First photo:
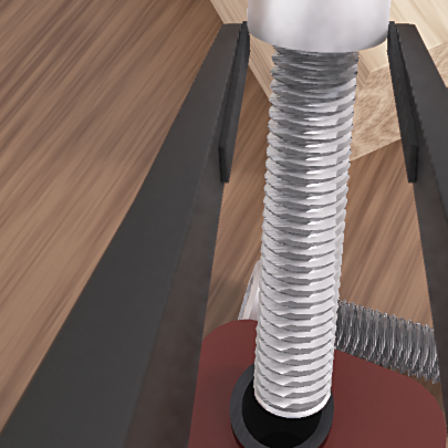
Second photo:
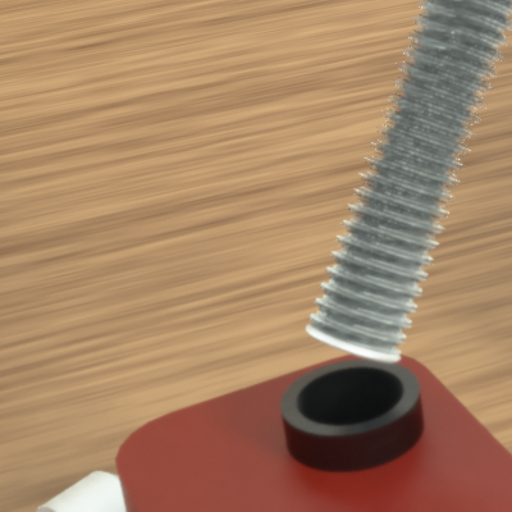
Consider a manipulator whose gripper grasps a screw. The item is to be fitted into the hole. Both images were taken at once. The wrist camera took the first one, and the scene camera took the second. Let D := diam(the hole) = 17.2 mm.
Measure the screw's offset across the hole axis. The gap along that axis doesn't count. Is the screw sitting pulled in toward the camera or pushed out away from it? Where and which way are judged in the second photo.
Pulled in toward the camera, 1.5 mm.
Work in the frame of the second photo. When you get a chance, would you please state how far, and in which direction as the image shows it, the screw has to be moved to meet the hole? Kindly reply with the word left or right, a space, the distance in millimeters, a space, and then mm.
left 1.3 mm
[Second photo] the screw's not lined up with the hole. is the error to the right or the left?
to the right
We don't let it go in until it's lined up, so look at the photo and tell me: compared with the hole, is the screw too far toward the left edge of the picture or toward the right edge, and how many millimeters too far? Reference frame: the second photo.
Toward the right edge, 1.3 mm
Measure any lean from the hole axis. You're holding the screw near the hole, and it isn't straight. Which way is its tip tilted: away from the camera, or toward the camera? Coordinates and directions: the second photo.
toward
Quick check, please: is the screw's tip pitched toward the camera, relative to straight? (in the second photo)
Yes
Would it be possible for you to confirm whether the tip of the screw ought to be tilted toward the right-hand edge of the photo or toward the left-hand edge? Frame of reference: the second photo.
It ought to be tilted toward the right-hand edge.
